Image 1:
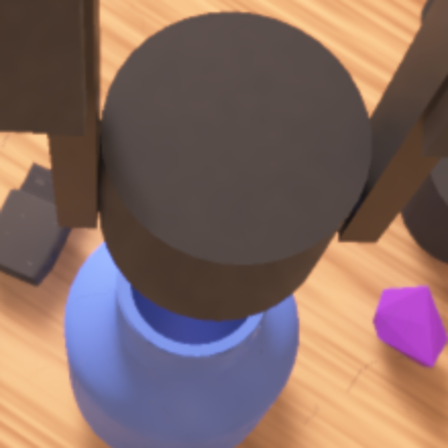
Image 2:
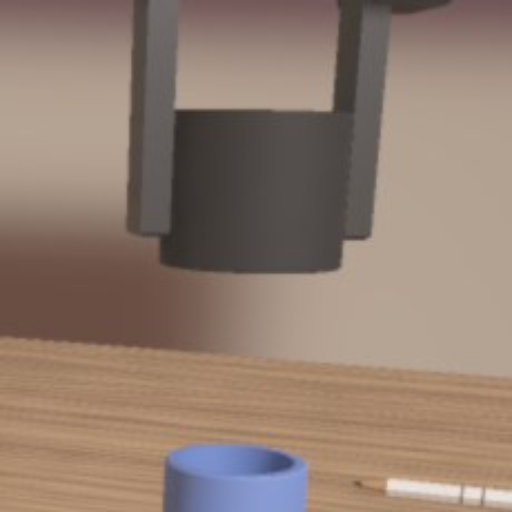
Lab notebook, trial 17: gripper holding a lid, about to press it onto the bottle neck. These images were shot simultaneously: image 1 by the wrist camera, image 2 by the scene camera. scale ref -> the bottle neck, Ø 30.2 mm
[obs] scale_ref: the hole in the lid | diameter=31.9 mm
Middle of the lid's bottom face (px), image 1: (214, 210)
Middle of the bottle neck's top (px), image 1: (194, 282)
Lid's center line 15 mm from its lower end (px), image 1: (225, 174)
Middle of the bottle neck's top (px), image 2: (236, 459)
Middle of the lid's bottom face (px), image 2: (249, 265)
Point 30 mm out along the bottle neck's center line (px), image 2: (245, 316)
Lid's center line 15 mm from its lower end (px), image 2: (253, 187)
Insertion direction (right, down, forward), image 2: [-0.03, 0.95, 0.30]
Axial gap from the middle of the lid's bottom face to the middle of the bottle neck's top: 40.3 mm
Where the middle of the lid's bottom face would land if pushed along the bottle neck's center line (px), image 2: (236, 459)
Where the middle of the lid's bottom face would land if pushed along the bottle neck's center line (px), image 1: (194, 282)
